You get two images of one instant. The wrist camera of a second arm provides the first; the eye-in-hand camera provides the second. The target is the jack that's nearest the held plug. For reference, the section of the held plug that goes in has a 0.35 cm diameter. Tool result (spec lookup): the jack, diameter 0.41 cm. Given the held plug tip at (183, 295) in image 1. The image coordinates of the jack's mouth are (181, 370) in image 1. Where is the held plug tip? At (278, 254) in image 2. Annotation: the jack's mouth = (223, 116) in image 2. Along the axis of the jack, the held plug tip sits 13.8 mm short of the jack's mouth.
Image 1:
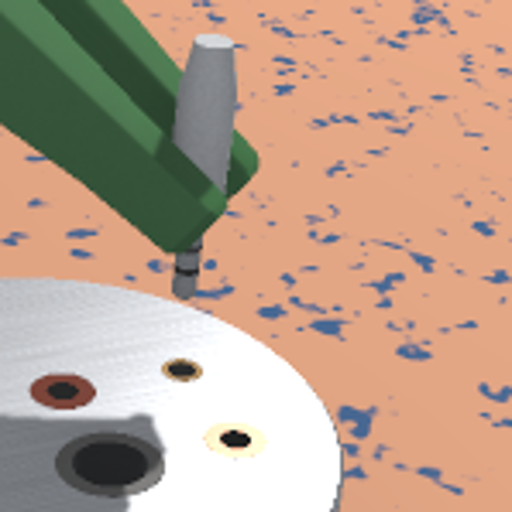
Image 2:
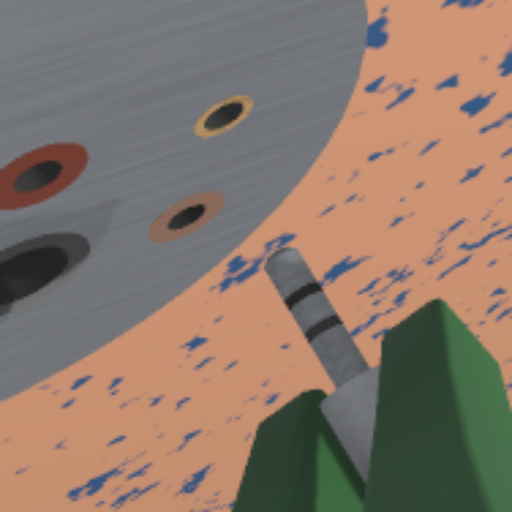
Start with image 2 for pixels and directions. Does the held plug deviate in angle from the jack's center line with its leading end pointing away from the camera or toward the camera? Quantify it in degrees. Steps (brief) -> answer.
Leading end at (278, 254)
10 mm back along its center line: (334, 347)
If it were straight, that would be at (333, 347)
The difference has a component of 0.7 px away from the camera
At about 2.82 px/mm, that's 0.7 / 2.82 = 0.2 mm
Its tail end leans asin(0.2 / 10) = 1° that way, so its leading end points toward the camera
Answer: 1° toward
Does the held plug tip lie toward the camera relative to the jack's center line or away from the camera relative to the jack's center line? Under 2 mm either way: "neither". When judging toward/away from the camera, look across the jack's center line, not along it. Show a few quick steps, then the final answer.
Image 2: leading end at (278, 254), jack at (223, 116)
Image 1: leading end at (183, 295), jack at (181, 370)
Let g be the gap along the axis, d the offset away from image 2's camera, and s the offset to the right in image 2
s ≈ -2.2 mm
In image 2 it looks 12.9 mm out along the axis: 0.91 g + 0.42 d = 12.9
In image 1 it looks -0.7 mm across the axis (right is positive): 0.81 d + 0.59 s = -0.7
Solving: g = 13.8 mm, d = 0.7 mm
Answer: neither
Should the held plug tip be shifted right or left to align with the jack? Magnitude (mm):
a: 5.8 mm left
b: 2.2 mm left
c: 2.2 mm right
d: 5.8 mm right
c
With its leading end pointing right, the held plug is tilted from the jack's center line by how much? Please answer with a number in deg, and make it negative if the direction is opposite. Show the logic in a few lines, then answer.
Leading end at (278, 254)
10 mm back along its center line: (334, 347)
If it were straight, that would be at (333, 347)
The difference has a component of 0.6 px right
At about 11.33 px/mm, that's 0.6 / 11.33 = 0.1 mm
Its tail end leans asin(0.1 / 10) = 1° that way, so its leading end points left
Answer: -1
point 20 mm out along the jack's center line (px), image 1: (192, 249)
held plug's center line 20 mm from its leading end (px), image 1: (198, 167)
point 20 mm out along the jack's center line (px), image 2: (332, 296)
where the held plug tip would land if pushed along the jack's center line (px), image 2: (204, 131)
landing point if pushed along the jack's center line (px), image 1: (176, 378)
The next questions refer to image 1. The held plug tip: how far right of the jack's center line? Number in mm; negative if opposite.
-0.7
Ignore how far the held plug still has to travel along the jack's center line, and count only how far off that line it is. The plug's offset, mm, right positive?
-0.7 mm
